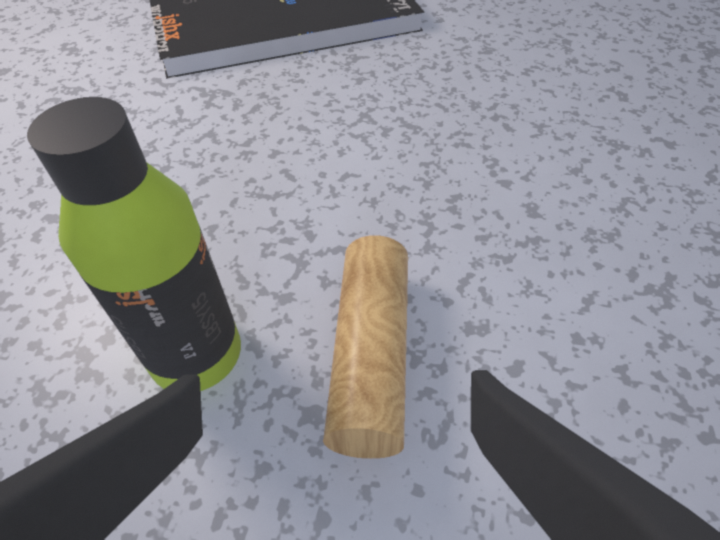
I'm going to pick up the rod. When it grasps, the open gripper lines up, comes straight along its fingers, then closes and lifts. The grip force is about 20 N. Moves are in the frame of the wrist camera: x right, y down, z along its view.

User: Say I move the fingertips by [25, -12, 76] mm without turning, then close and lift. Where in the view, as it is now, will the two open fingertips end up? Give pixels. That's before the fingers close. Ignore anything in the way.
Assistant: [302, 338] and [489, 335]

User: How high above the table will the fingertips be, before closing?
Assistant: 14 mm

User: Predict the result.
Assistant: It's held firmly, and lifts cleanly.
